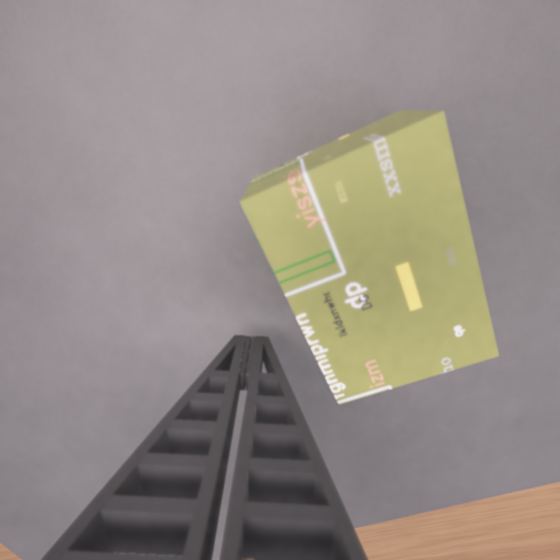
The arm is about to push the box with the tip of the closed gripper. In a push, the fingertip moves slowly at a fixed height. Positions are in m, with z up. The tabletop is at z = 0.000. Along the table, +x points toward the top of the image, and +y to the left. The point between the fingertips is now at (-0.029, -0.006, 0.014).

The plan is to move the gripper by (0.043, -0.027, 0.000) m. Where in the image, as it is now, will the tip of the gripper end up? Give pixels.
(334, 229)

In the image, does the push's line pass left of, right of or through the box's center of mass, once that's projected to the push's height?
Left of it

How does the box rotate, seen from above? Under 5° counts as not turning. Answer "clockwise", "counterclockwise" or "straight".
clockwise

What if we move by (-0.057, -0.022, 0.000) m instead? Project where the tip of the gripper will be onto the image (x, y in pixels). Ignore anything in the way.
(306, 455)

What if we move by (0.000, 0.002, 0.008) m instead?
(242, 358)

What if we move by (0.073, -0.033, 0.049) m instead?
(429, 129)

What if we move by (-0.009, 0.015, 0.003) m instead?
(210, 367)
